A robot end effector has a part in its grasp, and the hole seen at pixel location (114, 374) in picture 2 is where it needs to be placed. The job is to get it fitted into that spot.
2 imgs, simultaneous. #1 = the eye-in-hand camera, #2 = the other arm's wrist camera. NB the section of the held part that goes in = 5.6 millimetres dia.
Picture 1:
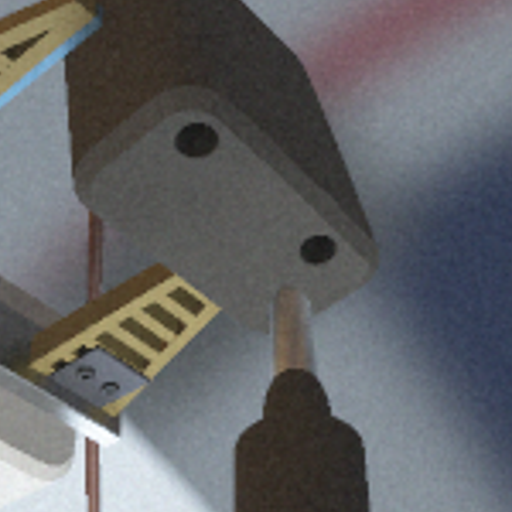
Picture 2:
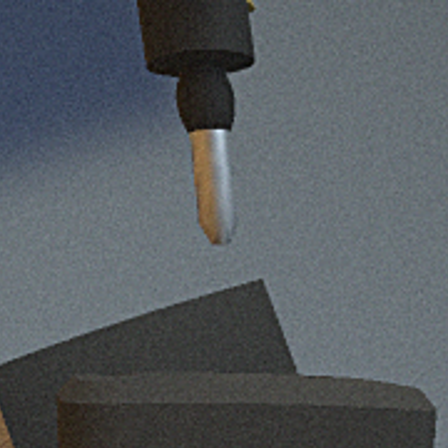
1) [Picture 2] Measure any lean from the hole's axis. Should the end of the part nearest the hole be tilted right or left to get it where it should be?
left

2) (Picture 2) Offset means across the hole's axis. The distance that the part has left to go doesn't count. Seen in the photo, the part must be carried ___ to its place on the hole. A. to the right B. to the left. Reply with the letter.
B

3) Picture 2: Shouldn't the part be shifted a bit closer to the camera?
Yes

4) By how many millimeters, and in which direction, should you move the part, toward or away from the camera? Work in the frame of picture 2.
3 mm toward the camera

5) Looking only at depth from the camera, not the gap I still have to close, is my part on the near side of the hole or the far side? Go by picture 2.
It's on the far side.

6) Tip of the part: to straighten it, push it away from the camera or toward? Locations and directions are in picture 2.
Toward
